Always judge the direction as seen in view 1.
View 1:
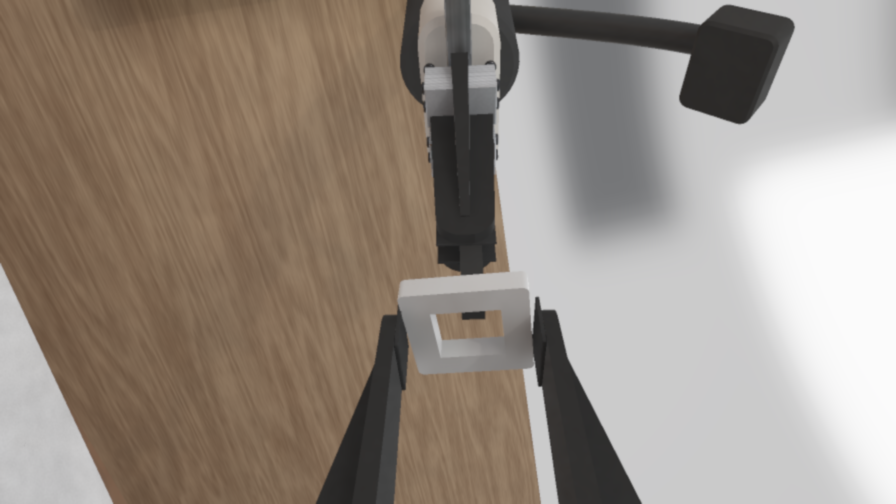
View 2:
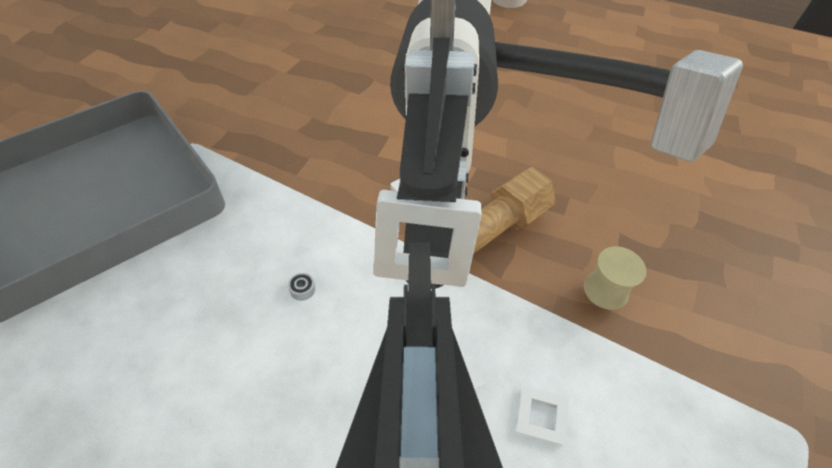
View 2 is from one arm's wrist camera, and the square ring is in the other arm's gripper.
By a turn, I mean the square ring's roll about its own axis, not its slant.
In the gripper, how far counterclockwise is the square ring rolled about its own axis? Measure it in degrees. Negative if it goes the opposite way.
5
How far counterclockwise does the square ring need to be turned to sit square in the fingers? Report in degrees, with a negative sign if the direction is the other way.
-5
